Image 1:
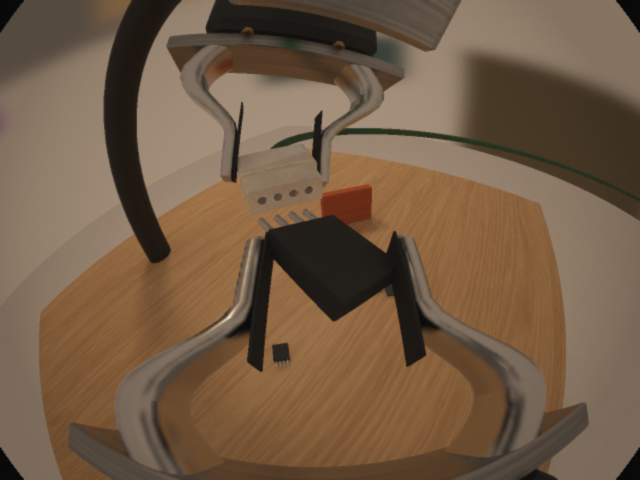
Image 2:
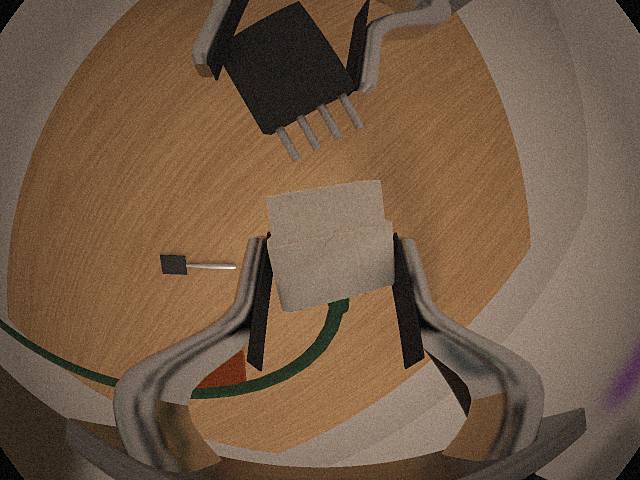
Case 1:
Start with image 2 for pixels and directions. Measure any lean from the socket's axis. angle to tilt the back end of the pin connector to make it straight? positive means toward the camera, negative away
-7°
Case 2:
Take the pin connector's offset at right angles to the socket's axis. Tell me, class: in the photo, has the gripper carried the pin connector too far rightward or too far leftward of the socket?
It has carried it too far rightward.
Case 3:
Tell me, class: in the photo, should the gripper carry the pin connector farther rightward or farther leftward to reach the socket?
It should carry it farther leftward.
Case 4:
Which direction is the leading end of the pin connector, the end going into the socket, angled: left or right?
right
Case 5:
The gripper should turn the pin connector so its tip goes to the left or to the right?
So the tip goes to the left.
